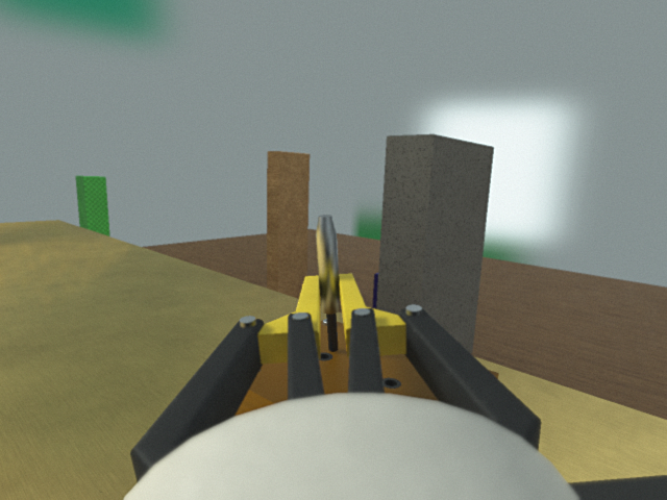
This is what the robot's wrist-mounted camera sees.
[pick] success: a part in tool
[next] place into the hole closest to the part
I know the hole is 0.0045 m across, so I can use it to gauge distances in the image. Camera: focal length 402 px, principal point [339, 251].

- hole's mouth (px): [323, 356]
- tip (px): [333, 350]
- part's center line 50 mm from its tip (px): [326, 231]
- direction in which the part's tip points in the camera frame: [0.05, 0.96, 0.28]
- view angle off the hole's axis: 64°
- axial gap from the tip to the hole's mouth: 0 mm
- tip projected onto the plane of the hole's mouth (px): [333, 351]
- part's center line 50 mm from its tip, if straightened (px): [338, 228]
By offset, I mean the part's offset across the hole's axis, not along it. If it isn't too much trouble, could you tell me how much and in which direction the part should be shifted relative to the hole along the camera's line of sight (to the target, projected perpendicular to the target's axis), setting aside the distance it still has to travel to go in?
5 mm toward the camera
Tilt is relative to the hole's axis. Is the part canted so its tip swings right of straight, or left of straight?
Right
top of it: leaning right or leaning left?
left
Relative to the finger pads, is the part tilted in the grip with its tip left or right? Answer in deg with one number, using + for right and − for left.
0
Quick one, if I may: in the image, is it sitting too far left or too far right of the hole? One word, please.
right
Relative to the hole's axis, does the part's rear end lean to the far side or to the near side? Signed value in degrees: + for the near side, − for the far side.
6
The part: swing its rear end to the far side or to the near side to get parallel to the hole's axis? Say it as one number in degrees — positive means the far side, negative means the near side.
6
